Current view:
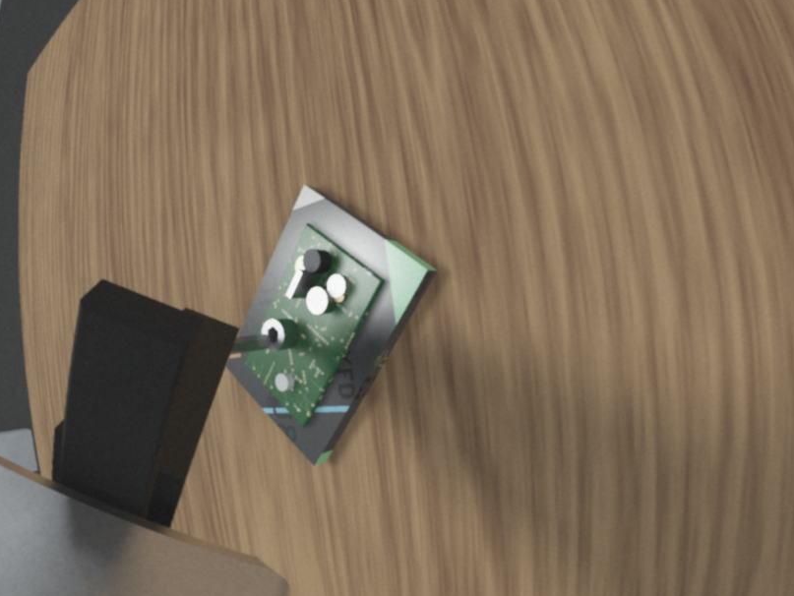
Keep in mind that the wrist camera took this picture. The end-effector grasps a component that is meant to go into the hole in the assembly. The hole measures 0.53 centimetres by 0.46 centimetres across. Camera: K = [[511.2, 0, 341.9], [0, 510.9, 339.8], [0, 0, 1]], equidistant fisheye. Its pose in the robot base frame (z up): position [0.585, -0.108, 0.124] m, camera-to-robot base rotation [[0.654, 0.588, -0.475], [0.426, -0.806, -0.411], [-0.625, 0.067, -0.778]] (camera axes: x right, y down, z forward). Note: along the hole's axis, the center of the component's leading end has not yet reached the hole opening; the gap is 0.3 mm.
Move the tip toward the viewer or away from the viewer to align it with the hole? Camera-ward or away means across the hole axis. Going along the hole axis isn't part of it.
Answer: toward

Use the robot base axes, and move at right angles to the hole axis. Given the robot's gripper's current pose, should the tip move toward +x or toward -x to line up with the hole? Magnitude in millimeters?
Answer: +x, 1.2 mm

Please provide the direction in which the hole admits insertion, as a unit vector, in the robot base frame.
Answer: [0.00, 0.00, -1.00]

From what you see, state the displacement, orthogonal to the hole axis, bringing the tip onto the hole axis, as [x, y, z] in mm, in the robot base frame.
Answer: [1.2, 3.2, 0.0]

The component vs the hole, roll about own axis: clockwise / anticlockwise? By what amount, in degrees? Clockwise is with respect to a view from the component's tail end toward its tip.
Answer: 0.0°

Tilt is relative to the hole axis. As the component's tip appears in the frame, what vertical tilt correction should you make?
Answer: Tip tilted down

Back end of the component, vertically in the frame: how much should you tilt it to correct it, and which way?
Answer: 2.1°, up

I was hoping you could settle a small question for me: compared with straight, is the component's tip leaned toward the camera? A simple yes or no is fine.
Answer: No

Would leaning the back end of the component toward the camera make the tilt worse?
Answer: Yes

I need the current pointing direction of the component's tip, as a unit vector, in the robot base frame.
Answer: [-0.07, -0.01, -1.00]

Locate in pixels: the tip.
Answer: (265, 341)

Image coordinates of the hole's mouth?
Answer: (272, 335)

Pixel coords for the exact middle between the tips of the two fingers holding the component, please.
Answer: (205, 341)

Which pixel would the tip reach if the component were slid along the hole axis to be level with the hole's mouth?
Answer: (266, 341)
